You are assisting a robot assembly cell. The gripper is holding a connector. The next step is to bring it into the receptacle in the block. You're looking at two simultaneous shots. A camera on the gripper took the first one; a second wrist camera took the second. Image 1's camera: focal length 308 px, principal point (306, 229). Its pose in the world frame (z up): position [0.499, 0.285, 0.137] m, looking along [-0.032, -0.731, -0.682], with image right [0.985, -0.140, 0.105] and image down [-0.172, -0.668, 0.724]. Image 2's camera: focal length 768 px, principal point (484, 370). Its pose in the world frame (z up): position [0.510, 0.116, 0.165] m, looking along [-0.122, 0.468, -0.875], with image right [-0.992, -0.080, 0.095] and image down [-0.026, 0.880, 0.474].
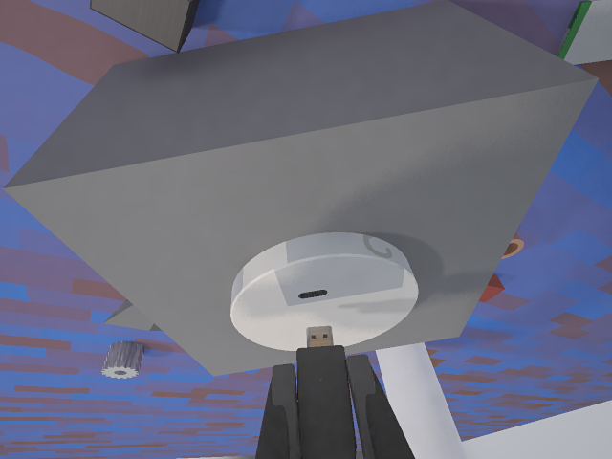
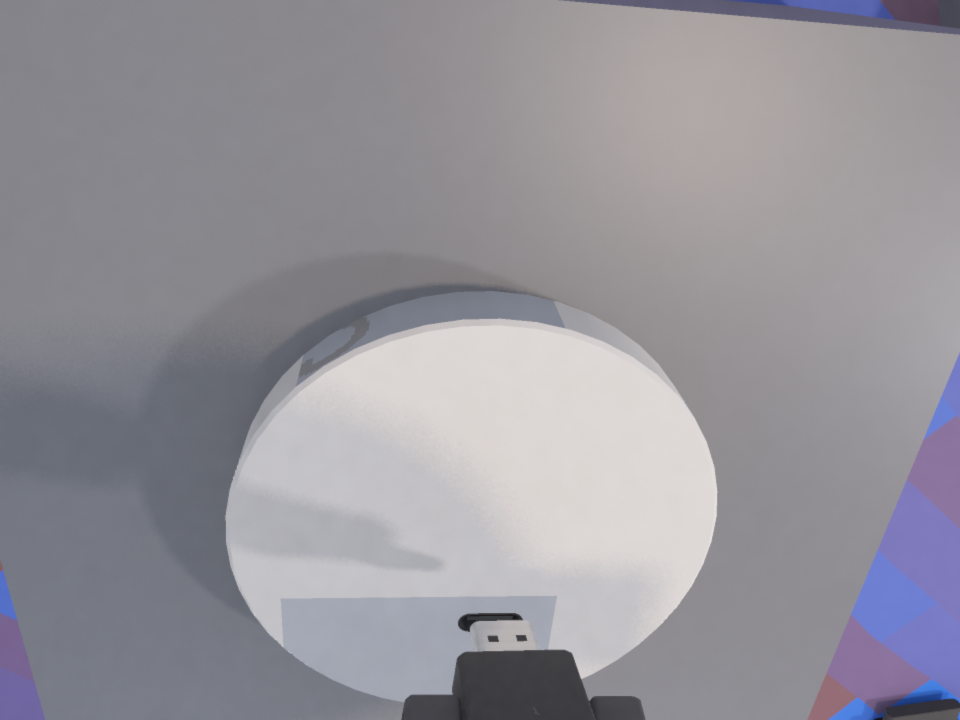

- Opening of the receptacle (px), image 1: (312, 294)
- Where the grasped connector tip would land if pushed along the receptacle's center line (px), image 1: (315, 305)
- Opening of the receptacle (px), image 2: (490, 622)
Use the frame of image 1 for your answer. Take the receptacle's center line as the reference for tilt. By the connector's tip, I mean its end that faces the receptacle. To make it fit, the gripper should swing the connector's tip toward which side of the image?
Left
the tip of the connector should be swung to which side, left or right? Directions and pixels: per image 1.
left
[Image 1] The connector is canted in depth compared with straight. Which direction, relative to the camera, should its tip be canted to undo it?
Away from the camera
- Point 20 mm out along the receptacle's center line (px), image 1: (321, 357)
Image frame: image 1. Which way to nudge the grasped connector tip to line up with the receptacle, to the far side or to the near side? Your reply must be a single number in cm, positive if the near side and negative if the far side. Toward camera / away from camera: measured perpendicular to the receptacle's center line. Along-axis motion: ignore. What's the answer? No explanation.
0.75
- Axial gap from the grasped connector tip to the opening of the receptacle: 0.79 cm
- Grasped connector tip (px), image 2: (501, 626)
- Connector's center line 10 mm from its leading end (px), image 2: (516, 688)
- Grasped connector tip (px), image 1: (318, 327)
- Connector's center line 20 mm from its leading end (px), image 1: (324, 397)
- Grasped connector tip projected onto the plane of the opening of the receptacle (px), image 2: (494, 583)
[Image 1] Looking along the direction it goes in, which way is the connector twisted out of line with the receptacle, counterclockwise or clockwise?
It's twisted 3.6° clockwise out of line.
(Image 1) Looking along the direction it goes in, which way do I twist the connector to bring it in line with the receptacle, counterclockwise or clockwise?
Twist it 3.6° counterclockwise.
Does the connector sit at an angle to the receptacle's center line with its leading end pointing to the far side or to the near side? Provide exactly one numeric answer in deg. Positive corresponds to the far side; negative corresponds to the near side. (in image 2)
1.8
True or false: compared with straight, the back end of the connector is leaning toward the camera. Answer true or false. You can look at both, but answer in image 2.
true
